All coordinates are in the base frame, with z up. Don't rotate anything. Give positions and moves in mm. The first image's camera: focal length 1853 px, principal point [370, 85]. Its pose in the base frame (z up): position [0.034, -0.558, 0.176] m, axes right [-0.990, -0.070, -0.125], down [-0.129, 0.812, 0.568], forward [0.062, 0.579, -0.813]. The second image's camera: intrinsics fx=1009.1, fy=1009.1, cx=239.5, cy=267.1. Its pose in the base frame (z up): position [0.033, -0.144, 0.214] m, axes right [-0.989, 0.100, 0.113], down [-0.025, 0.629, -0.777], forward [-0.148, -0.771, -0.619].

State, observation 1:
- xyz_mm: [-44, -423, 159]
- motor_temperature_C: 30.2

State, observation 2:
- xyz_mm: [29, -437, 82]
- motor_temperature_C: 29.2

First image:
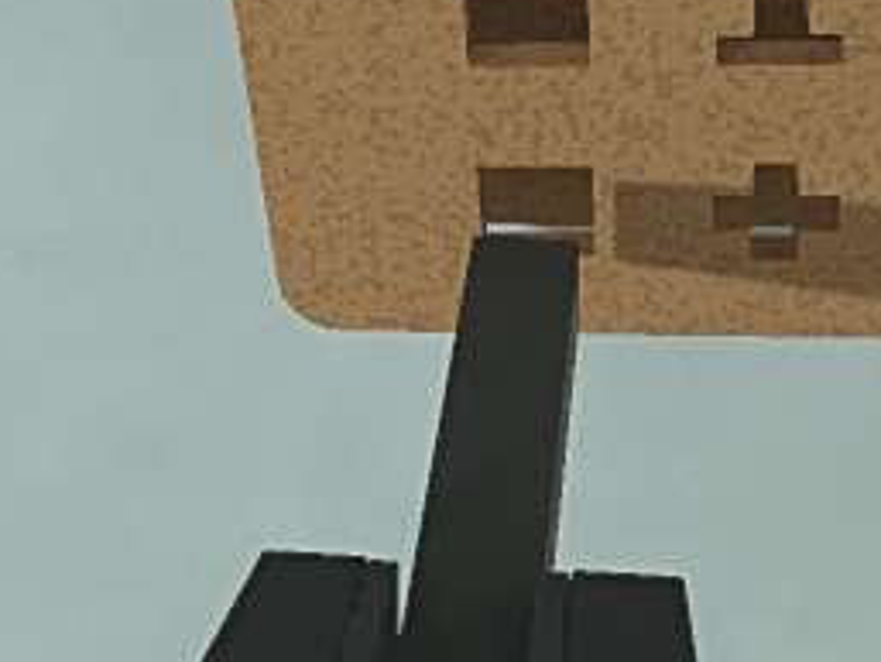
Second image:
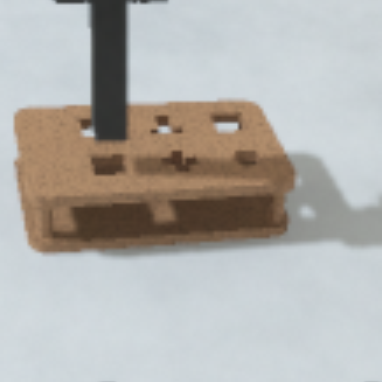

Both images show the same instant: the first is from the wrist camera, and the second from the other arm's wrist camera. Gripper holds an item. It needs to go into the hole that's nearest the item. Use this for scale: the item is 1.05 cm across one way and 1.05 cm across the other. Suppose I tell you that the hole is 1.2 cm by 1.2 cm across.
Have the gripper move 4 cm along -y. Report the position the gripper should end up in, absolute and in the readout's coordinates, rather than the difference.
[29, -477, 82]
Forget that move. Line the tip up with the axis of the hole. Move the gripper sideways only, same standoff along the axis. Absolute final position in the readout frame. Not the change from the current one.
[29, -436, 82]
